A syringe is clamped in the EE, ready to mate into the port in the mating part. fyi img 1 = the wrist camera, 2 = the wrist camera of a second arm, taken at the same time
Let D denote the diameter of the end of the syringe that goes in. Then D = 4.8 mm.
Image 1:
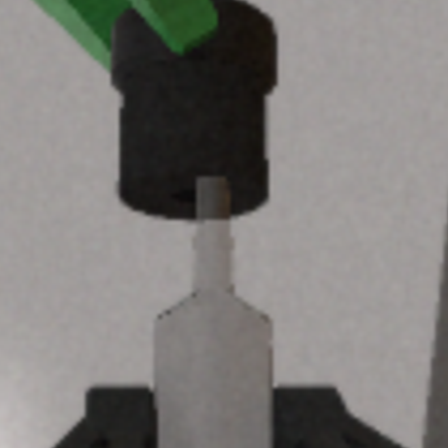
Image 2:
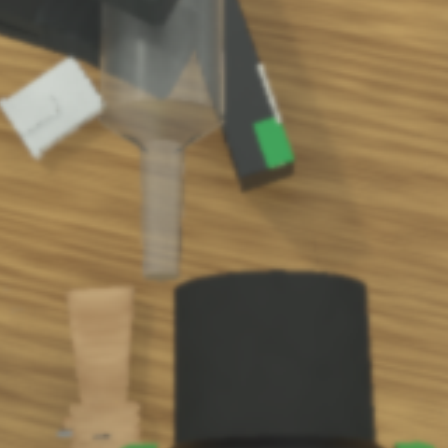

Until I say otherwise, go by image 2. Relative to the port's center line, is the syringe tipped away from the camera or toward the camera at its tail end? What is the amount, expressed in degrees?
0 degrees
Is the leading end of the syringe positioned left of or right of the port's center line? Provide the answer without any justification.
left
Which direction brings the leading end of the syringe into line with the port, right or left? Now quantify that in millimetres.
right, 10.7 mm
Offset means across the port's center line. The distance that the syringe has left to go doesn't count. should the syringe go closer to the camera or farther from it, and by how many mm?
closer to the camera, 1.7 mm
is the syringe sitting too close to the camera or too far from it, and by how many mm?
too far from the camera, 1.7 mm
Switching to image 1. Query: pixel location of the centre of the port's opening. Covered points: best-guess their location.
(193, 196)
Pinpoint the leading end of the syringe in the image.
(212, 181)
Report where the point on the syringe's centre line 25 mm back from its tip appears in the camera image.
(213, 397)
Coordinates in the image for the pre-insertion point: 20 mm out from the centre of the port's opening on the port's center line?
(192, 357)
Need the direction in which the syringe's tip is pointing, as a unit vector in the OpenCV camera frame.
[0.03, -0.88, 0.47]
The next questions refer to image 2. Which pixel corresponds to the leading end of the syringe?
(161, 276)
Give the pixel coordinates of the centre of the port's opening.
(270, 290)
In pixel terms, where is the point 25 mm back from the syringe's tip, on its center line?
(162, 45)
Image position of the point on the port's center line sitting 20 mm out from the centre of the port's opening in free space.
(264, 98)
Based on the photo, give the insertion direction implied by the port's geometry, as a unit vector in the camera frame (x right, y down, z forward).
[0.01, 0.91, -0.41]
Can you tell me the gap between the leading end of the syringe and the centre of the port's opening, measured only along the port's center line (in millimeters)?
1.8 mm
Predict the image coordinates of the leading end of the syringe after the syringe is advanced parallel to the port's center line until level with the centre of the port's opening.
(161, 294)
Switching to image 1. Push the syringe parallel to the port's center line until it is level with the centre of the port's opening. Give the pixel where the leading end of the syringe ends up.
(212, 167)
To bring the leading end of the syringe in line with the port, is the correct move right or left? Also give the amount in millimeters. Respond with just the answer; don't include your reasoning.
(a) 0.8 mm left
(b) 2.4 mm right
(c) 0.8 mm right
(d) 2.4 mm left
d
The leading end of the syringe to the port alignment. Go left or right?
left
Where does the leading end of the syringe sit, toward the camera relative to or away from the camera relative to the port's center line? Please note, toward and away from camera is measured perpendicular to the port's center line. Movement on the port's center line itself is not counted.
toward
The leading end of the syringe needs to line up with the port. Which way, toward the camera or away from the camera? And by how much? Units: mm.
away, 10.6 mm
